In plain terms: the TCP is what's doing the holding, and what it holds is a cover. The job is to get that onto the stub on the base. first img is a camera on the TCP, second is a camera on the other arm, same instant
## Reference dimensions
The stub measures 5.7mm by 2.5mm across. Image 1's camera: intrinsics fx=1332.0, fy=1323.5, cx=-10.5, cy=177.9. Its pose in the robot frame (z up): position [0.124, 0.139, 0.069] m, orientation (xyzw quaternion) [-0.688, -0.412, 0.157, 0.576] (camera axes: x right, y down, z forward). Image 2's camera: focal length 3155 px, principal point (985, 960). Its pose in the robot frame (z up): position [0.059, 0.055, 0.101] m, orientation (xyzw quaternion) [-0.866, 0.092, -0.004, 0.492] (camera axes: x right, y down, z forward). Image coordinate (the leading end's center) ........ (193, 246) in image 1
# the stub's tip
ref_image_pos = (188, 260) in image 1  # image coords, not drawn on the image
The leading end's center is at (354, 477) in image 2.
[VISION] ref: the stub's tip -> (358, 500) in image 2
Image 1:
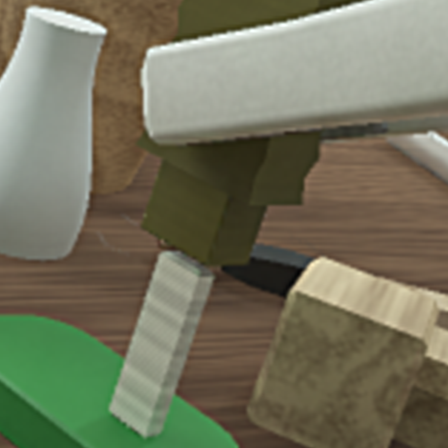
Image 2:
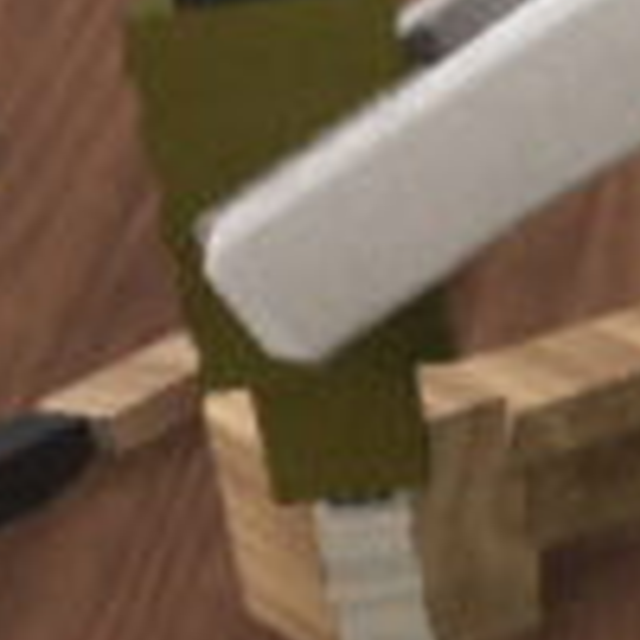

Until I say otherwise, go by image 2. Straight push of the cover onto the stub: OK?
Yes. It's lined up and straight, so guide it straight on.
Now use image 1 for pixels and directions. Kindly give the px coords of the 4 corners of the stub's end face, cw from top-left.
(168, 251), (177, 250), (209, 269), (200, 269)
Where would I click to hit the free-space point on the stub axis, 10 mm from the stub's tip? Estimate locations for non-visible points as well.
(218, 172)
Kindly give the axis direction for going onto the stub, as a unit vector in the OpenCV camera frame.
[-0.26, 0.92, 0.29]
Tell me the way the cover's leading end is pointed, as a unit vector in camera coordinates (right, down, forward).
[-0.26, 0.92, 0.29]
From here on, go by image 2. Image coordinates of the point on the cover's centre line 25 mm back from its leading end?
(275, 83)
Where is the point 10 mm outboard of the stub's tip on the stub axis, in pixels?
(328, 350)
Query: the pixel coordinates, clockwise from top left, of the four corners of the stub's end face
(322, 501), (395, 491), (395, 500), (322, 510)
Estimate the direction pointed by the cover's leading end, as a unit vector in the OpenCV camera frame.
[0.08, 0.85, 0.52]
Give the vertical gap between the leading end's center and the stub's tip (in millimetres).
2 mm
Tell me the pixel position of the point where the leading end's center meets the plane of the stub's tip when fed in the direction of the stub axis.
(358, 500)
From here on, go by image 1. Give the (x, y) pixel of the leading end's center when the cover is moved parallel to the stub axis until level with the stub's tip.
(188, 260)
